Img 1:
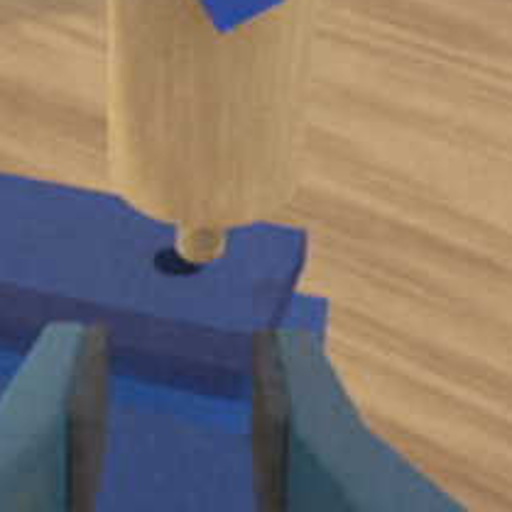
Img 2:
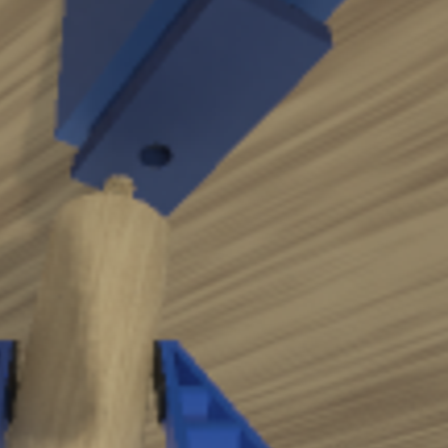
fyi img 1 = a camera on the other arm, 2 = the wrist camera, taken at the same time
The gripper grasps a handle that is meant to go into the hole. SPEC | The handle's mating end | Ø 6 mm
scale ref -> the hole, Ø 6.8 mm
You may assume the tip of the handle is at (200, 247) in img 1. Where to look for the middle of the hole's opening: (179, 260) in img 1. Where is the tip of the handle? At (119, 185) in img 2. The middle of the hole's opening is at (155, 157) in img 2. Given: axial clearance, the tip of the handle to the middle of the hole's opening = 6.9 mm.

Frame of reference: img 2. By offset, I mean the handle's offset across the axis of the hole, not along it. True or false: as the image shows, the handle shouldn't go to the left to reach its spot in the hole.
True

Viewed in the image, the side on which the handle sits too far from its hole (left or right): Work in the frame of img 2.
Left

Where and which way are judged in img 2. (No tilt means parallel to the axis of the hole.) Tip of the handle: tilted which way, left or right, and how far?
7° to the right

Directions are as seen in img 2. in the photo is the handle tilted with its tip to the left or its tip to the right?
right

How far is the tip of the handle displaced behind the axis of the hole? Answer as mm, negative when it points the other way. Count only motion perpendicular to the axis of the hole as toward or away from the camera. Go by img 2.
0.8
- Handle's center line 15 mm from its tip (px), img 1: (205, 152)
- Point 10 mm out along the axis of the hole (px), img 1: (180, 196)
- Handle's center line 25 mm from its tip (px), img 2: (102, 283)
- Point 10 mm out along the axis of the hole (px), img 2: (156, 193)
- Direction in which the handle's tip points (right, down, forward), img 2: [0.16, -0.81, 0.56]
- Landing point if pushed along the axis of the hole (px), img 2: (120, 160)
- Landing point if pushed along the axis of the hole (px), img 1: (199, 292)
